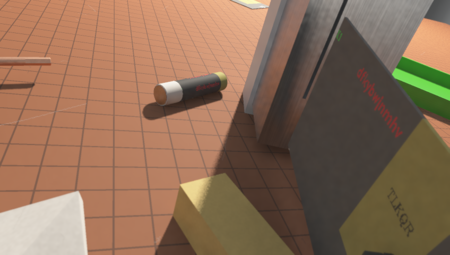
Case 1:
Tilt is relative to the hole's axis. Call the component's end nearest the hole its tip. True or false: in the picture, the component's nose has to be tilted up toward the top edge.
False
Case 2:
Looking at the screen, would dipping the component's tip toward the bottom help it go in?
Yes
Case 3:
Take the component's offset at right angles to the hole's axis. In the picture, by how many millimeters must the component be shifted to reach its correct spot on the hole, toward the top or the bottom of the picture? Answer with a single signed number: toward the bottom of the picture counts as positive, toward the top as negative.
-18.0 mm
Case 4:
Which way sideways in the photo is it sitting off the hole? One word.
left
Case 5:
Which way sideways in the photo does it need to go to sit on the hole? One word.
right
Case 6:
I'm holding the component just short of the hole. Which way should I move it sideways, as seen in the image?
Right.
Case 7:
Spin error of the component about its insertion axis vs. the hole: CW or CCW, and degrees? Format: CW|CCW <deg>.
CCW 2.7
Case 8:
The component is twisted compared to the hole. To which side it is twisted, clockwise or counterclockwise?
Counterclockwise
